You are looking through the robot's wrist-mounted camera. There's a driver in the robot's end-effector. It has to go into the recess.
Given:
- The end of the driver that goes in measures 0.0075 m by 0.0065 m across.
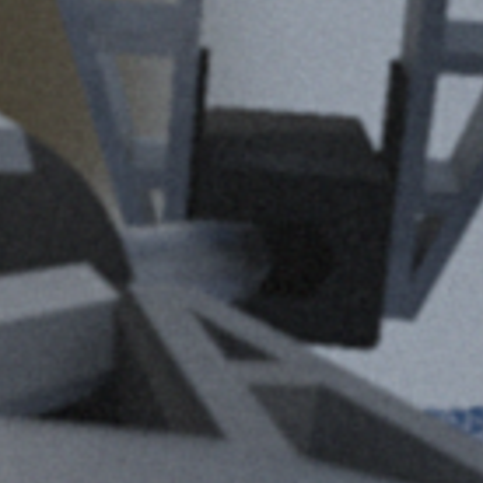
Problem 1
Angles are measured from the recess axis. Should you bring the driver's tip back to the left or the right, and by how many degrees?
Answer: The left, 15°
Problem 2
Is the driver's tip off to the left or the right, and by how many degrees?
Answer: The right, 15°
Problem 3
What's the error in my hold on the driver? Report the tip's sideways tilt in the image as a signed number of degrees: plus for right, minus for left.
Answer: 15°
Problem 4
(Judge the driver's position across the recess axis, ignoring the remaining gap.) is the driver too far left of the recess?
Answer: yes
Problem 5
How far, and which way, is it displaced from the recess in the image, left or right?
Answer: 5.1 mm left
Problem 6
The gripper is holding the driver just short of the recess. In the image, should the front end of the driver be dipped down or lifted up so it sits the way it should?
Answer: up
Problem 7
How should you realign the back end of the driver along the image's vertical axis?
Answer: Tilt it down
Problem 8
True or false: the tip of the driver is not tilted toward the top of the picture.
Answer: True
